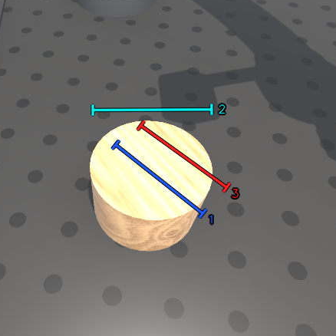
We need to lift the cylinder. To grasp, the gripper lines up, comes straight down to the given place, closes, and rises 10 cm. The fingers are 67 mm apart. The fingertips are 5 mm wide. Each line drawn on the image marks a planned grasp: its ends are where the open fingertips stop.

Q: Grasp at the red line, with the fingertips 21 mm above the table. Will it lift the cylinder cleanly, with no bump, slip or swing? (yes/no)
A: no
